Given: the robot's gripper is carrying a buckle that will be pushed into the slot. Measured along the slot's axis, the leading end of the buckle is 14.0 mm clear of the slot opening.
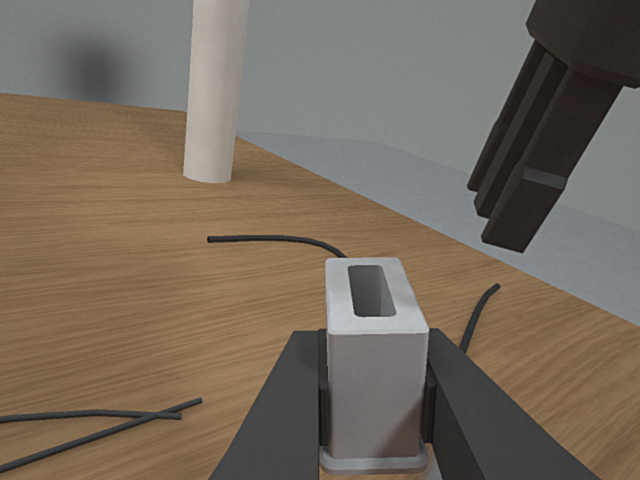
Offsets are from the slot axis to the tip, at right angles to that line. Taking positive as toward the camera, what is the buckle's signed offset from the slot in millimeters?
+3.0 mm
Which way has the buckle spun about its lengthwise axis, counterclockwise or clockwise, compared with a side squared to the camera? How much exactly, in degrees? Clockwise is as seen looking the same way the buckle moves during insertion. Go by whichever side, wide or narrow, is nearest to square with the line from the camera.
counterclockwise, 22 degrees
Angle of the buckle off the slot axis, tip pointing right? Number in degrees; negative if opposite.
-17
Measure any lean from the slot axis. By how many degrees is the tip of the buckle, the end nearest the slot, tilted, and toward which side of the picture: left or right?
17° to the left
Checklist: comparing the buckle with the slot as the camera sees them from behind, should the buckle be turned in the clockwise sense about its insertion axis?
No
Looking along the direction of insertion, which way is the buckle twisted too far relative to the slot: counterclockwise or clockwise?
clockwise
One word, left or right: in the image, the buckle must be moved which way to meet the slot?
left
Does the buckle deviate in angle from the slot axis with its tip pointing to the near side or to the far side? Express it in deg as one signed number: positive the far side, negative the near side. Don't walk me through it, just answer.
11
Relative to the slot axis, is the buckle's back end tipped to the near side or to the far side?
near side
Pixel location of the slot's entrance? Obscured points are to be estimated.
[369, 288]
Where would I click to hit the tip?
[492, 215]
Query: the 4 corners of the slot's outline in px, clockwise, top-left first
[346, 265], [381, 264], [398, 316], [354, 317]
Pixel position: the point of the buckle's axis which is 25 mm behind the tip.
[595, 19]
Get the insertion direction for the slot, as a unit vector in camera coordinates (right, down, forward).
[0.00, 0.93, 0.37]
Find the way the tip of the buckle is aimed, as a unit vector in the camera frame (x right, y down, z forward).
[-0.24, 0.79, 0.57]
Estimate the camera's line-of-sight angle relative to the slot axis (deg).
64 degrees
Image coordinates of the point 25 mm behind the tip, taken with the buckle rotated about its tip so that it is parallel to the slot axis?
[518, 9]
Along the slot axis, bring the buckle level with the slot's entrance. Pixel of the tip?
[480, 307]
